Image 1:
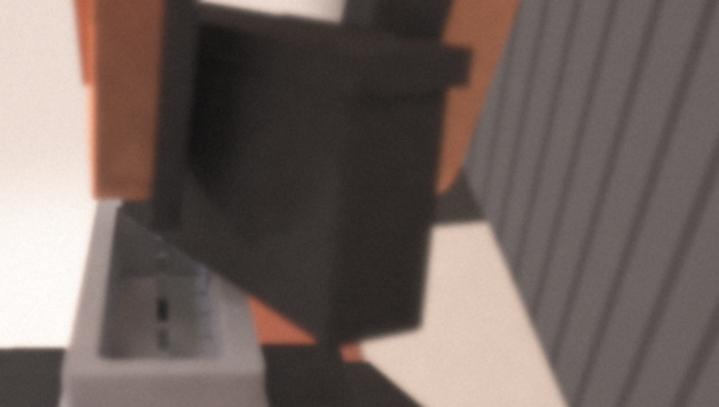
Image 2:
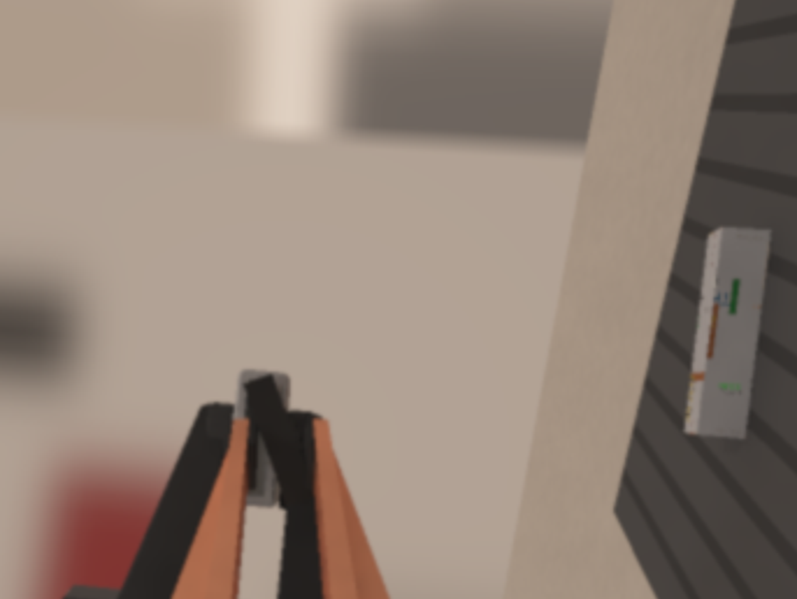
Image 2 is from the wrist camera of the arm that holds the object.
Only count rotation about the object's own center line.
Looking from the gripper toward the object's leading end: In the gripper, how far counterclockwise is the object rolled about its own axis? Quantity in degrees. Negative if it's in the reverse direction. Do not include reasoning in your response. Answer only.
20
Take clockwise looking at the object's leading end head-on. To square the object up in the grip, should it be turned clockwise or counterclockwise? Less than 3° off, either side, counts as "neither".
Counterclockwise
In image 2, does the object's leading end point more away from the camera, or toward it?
Away
